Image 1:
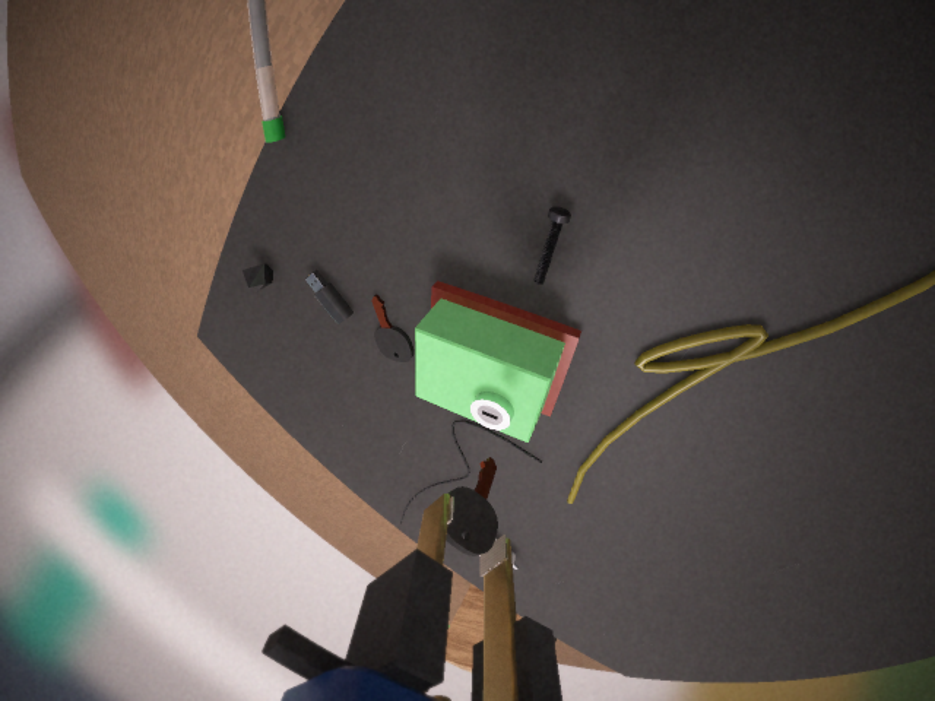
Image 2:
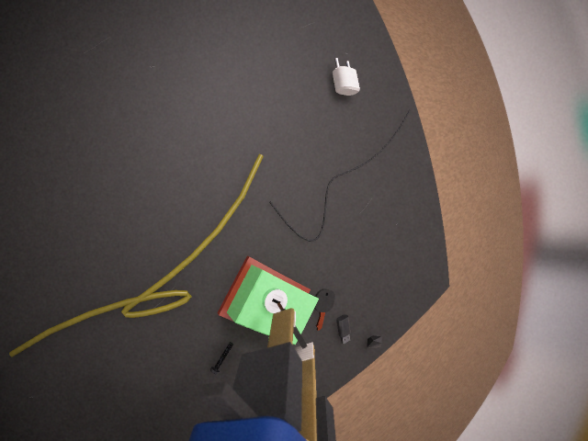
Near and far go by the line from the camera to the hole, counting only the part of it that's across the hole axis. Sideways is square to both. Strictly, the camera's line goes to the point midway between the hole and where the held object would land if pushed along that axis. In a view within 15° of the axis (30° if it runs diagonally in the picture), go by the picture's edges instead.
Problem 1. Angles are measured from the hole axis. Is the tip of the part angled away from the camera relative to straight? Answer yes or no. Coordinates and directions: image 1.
yes
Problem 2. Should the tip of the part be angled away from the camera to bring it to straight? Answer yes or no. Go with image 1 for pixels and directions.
no
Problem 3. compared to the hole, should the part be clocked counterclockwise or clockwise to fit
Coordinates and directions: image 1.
counterclockwise
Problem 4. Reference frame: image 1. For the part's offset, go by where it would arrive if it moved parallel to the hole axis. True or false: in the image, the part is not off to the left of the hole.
True
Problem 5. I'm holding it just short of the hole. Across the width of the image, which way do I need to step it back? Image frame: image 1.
To the left.
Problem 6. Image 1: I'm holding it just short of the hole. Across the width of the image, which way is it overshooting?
To the right.
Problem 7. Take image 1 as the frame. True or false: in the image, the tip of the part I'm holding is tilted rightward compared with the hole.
False
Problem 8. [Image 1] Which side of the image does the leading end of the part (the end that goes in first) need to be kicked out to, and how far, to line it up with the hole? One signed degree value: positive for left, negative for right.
-6°
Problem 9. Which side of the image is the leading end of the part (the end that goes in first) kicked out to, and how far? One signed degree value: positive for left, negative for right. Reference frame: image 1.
6°
